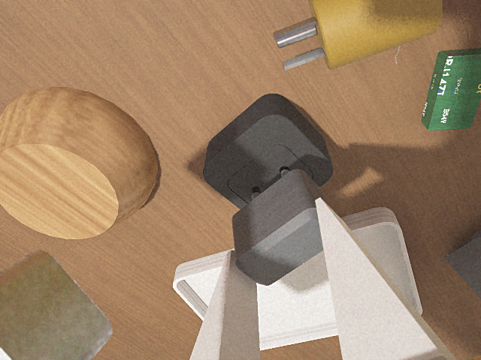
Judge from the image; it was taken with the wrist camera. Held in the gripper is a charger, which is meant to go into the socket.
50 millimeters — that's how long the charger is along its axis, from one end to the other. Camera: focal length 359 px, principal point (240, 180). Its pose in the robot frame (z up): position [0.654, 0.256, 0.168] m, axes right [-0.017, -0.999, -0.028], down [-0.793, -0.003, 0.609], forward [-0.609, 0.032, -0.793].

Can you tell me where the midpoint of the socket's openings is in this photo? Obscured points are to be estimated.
(270, 180)

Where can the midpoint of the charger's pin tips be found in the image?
(270, 184)

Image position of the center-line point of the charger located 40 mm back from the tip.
(284, 237)

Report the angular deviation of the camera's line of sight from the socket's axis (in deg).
38°

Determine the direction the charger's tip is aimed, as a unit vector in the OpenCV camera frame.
[-0.08, -0.53, 0.84]

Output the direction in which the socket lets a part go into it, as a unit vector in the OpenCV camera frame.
[0.03, -0.61, 0.79]

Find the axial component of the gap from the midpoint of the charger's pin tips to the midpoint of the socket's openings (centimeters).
0.3 cm

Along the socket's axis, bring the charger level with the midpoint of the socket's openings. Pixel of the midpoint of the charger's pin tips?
(269, 180)

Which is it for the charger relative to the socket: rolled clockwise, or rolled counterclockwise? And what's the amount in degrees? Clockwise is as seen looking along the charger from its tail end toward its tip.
clockwise, 2°

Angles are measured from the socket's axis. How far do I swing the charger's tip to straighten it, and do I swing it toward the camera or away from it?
5°, toward the camera

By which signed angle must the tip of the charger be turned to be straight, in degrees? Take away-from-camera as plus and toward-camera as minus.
-5°

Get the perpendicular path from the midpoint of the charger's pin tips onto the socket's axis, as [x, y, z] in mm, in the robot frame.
[0.0, 0.0, 0.0]

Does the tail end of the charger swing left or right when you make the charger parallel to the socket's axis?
left

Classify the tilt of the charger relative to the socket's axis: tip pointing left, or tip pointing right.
left

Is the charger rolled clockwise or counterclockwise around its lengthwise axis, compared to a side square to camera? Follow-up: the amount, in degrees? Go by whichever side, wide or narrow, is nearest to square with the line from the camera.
counterclockwise, 27°
